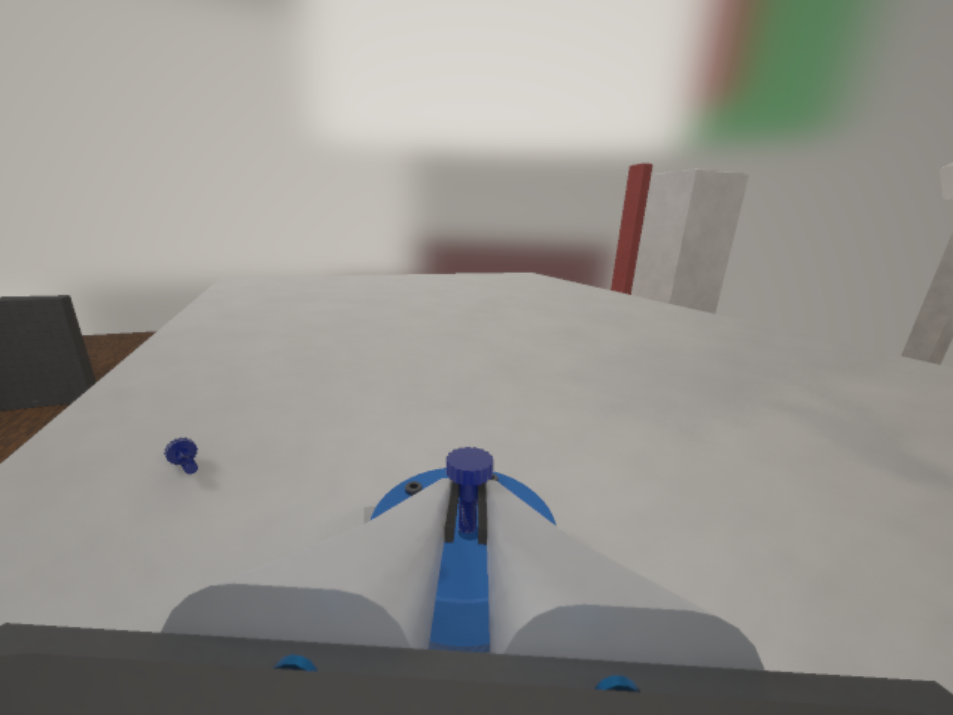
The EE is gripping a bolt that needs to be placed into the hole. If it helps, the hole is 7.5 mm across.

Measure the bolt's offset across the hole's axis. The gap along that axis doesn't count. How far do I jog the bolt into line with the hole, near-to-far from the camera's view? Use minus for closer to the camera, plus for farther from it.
+1.4 mm
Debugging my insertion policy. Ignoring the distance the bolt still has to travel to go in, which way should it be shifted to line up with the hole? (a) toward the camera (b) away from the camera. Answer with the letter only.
b
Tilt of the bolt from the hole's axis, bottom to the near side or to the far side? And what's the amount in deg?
2° to the near side
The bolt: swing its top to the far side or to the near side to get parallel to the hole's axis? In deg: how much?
2° to the near side
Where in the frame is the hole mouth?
(469, 531)
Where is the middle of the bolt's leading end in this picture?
(467, 527)
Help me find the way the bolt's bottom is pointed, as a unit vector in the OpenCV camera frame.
[-0.03, 0.95, 0.30]
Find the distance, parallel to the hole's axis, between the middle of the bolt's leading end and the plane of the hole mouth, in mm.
2.8 mm
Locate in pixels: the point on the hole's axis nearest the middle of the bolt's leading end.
(469, 524)
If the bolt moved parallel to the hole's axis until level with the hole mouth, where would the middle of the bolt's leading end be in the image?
(467, 534)
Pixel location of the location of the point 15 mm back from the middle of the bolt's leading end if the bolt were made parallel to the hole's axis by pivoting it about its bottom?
(469, 488)
